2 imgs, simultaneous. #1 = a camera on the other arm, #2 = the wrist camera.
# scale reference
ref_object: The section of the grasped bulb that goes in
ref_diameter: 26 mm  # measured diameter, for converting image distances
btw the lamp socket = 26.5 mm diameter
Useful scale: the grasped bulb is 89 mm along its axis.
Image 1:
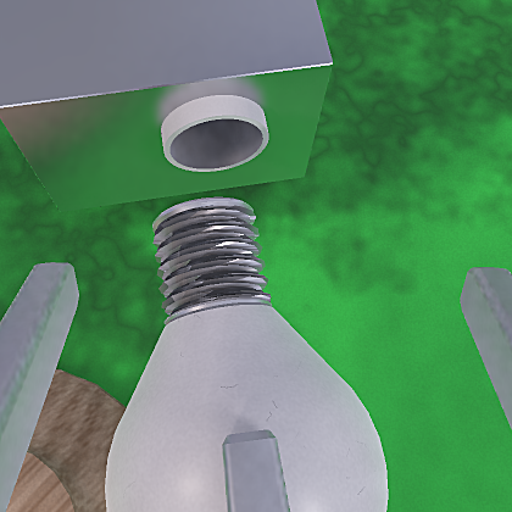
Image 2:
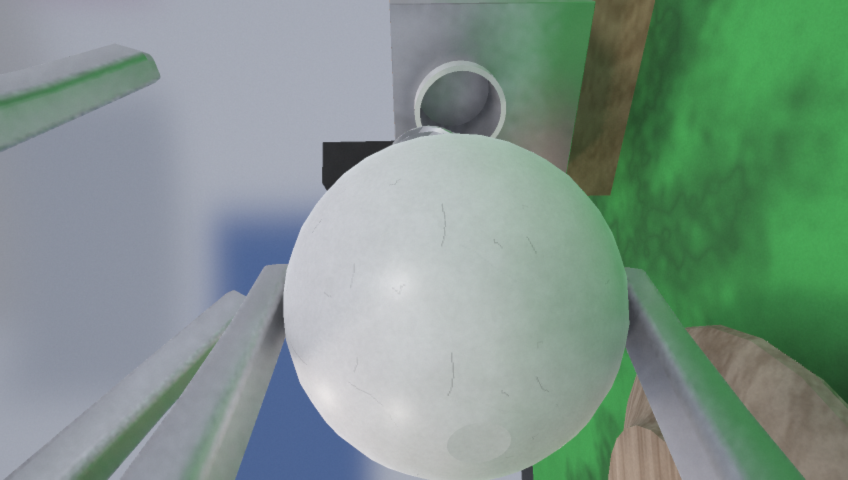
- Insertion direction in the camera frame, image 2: [-0.04, -0.54, 0.84]
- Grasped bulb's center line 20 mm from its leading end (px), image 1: (215, 296)
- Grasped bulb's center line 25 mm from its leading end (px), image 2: (435, 208)

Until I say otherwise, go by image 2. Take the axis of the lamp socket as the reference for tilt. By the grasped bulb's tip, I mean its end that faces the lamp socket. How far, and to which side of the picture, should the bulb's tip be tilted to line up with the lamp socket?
2° to the right

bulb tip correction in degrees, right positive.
2

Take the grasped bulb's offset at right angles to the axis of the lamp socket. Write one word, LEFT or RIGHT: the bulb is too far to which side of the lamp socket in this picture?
LEFT
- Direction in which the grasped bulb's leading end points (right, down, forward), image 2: [-0.07, -0.53, 0.85]
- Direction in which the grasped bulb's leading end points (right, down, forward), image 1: [-0.17, -0.92, 0.35]

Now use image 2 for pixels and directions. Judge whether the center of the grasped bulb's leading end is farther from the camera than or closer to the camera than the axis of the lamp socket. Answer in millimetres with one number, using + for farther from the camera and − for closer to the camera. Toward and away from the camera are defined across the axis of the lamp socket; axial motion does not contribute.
4
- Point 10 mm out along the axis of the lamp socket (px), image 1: (222, 176)
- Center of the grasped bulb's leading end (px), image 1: (202, 218)
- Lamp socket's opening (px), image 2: (460, 112)
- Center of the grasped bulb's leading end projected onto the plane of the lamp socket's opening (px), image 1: (188, 126)
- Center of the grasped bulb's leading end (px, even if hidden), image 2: (428, 167)
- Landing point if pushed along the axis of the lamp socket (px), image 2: (424, 135)
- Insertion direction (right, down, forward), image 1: [-0.16, -0.91, 0.37]
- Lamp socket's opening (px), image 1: (216, 145)

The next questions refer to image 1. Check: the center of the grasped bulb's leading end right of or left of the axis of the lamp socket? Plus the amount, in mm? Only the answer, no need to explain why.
7 mm left
